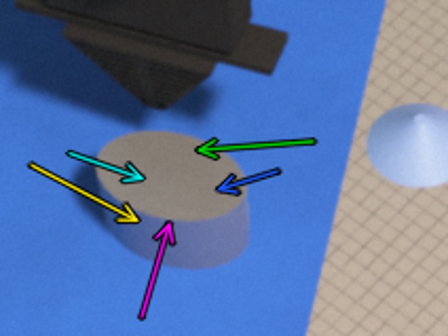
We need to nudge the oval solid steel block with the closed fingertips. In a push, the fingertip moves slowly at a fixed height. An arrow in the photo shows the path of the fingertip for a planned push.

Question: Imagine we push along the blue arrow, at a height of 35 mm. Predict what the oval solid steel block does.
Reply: It slides, and turns clockwise by about 15° (seen from above).
